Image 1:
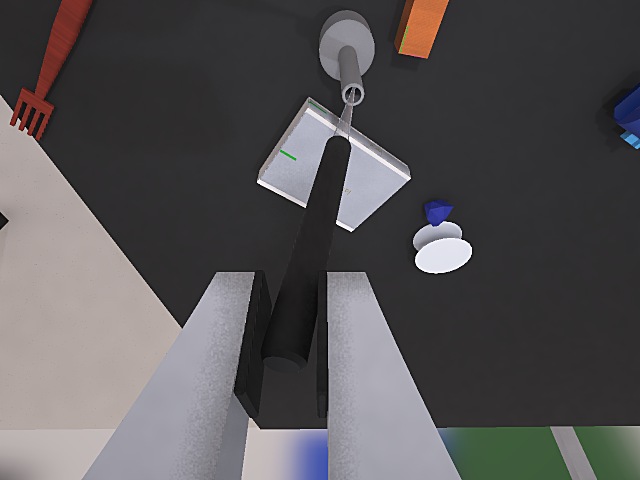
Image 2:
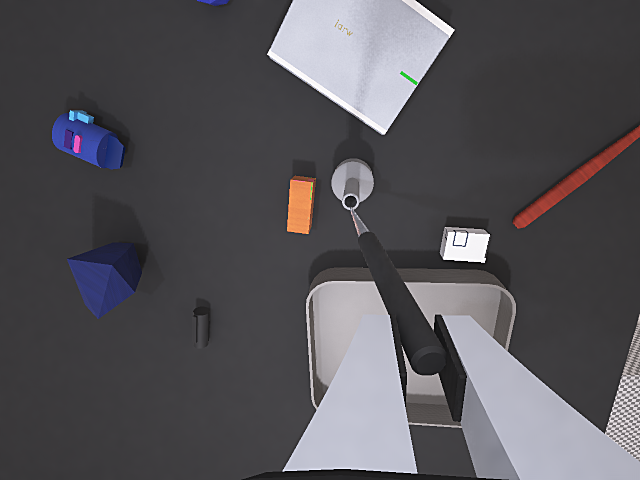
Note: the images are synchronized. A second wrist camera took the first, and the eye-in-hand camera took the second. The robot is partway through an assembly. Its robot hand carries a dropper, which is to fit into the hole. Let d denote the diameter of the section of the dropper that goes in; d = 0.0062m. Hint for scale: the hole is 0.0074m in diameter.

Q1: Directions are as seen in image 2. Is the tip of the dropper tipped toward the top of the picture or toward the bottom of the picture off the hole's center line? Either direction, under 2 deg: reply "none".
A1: none
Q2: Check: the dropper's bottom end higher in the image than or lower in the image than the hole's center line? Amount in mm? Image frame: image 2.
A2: lower, 3.4 mm
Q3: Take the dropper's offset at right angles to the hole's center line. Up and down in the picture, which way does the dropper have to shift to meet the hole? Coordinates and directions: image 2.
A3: Up
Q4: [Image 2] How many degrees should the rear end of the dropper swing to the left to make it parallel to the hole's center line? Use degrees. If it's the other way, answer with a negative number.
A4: +10
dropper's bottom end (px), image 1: [354, 87]
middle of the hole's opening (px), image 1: [353, 95]
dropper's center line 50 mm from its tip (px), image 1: [339, 143]
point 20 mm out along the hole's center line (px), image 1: [356, 115]
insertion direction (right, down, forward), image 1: [0.00, -0.74, 0.68]
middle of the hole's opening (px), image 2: [350, 201]
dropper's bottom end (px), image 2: [350, 207]
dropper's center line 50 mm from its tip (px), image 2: [366, 238]
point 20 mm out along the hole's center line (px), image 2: [349, 211]
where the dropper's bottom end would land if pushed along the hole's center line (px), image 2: [350, 207]
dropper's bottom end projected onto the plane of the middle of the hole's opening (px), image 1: [354, 87]
